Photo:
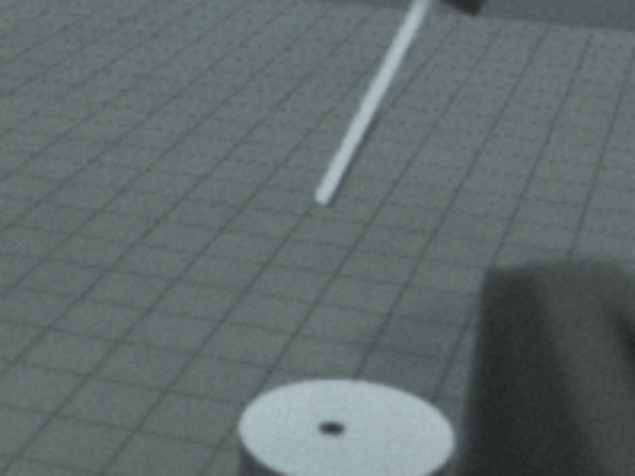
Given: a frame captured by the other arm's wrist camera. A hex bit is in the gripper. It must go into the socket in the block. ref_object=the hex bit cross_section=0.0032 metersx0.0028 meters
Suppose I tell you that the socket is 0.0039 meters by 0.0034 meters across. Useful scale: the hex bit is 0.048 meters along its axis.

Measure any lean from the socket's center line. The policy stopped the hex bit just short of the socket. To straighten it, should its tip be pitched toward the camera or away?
Its tip should be pitched away from the camera.

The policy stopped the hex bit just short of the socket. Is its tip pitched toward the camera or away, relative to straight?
Its tip is pitched toward the camera.

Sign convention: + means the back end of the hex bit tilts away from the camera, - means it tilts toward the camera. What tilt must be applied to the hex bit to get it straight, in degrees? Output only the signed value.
-17

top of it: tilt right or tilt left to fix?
left

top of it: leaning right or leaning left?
right

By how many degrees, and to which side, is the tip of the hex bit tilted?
24° to the left

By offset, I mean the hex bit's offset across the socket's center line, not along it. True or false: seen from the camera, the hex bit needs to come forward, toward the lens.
True

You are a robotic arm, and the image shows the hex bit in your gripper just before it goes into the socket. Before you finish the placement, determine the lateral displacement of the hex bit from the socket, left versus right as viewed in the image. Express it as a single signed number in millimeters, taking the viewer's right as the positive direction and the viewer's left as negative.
-2.9 mm

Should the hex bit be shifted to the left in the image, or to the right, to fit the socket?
It should be shifted to the right.
